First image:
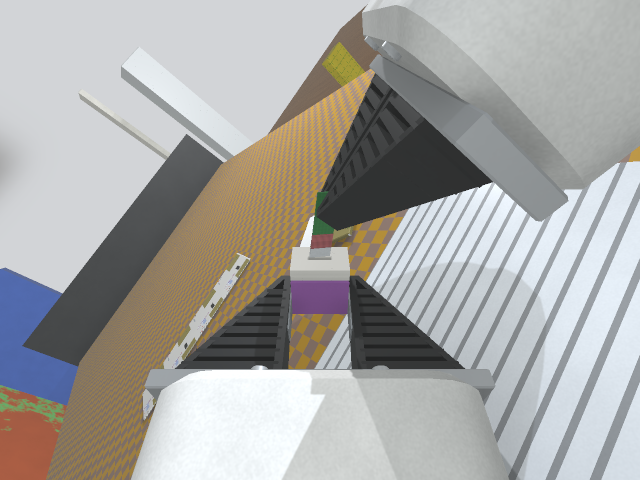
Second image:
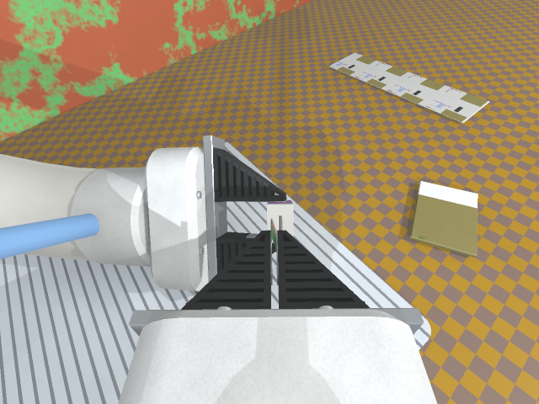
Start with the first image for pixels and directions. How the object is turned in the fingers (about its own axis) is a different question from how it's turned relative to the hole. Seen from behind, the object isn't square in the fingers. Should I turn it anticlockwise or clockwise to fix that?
clockwise
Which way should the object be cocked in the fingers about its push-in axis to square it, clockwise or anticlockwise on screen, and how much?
clockwise, 18°
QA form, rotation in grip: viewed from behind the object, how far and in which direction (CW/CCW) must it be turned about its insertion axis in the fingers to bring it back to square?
18° CW
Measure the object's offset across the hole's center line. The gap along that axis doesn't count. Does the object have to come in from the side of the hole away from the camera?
No
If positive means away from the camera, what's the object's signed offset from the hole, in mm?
-4 mm
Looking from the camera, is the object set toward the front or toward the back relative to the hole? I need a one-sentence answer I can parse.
It is set toward the front.
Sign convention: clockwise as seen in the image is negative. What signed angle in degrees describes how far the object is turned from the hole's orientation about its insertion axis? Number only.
18
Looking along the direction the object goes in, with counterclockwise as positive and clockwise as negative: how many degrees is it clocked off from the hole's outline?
18°
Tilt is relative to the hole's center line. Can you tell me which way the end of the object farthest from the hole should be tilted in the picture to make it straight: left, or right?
Left
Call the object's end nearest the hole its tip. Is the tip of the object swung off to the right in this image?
No.
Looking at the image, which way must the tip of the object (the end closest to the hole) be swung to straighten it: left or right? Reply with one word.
right
